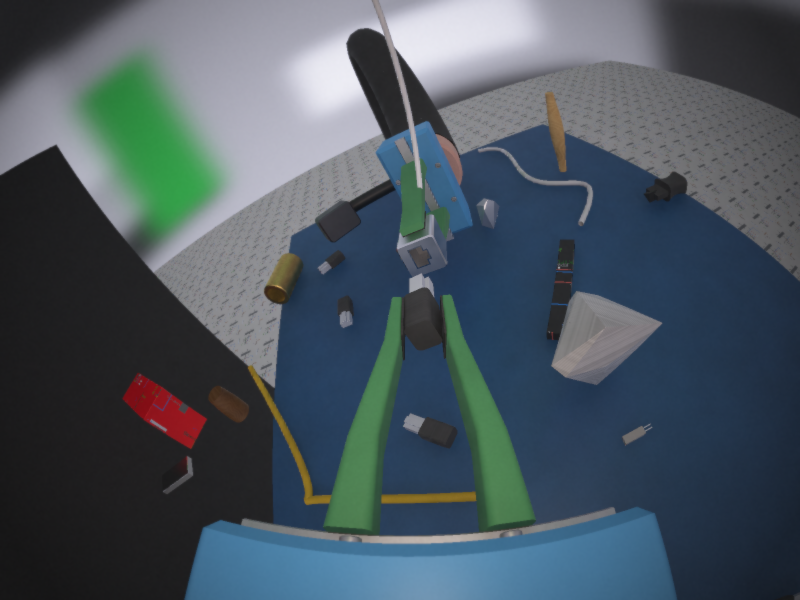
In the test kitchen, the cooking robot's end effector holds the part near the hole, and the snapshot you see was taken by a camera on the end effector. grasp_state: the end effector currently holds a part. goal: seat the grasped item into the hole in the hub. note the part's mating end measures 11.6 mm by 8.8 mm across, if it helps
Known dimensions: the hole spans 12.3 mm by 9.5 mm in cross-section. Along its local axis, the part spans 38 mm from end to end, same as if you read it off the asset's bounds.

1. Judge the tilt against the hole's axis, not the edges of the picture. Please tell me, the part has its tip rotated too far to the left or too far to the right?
Too far to the left.
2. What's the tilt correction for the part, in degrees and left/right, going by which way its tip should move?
4° right
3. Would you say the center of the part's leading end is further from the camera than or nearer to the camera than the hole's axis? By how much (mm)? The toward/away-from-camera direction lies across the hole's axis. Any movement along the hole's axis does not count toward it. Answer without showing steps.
nearer, 1.1 mm
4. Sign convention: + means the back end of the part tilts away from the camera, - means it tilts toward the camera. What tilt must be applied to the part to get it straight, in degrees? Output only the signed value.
+2
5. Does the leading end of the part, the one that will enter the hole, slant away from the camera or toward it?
away
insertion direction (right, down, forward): [0.10, -0.62, 0.78]
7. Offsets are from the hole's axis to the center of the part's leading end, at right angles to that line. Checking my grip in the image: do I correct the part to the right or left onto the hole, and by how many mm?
Left, 2.1 mm
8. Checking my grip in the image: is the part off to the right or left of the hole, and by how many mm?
Right, 2.1 mm
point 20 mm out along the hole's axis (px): (417, 277)
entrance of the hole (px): (419, 257)
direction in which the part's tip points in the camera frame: [0.03, -0.59, 0.81]
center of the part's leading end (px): (420, 284)
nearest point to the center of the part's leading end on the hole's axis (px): (416, 285)
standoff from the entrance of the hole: 27.8 mm
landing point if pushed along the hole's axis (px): (422, 255)
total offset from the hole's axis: 2.4 mm
